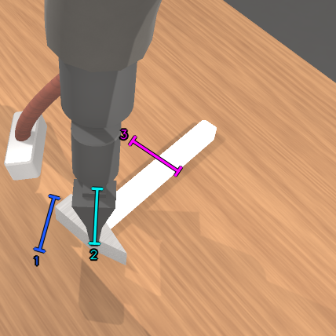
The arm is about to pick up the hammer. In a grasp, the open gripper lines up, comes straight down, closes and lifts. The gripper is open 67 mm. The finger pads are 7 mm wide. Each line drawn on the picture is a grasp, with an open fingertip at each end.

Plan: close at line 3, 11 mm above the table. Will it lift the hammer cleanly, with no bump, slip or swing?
No
